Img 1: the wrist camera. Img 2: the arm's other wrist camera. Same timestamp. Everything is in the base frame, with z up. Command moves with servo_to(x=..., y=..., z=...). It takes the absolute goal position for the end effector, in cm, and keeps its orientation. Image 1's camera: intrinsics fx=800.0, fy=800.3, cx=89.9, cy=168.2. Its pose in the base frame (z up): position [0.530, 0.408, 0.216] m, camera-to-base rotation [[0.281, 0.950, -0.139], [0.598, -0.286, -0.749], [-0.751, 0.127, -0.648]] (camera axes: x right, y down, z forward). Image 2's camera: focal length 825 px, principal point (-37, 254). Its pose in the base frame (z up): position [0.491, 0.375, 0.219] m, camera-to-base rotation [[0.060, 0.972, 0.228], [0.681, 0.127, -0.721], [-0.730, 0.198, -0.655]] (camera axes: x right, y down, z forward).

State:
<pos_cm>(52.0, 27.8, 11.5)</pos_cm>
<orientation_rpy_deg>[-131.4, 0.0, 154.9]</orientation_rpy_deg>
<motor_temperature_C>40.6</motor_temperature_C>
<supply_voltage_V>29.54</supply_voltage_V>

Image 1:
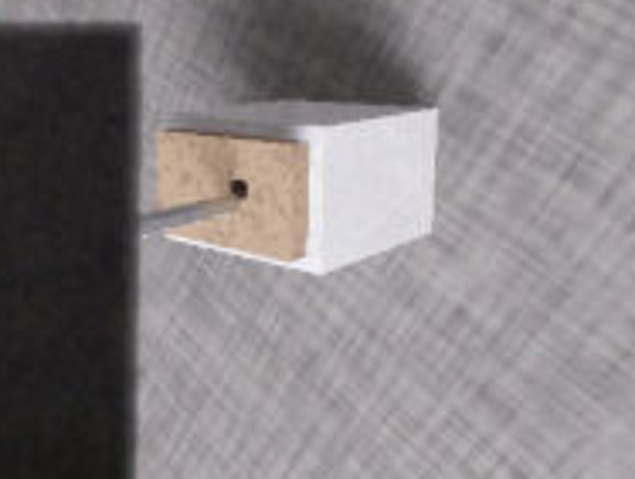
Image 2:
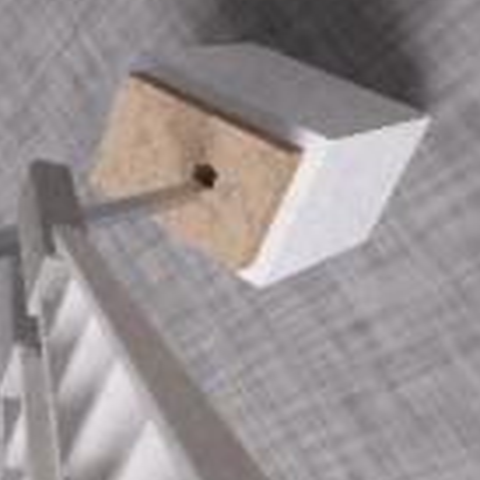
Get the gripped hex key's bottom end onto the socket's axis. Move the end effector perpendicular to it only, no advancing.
servo_to(x=51.7, y=27.9, z=11.5)

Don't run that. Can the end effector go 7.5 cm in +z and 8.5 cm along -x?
servo_to(x=43.5, y=27.8, z=19.0)
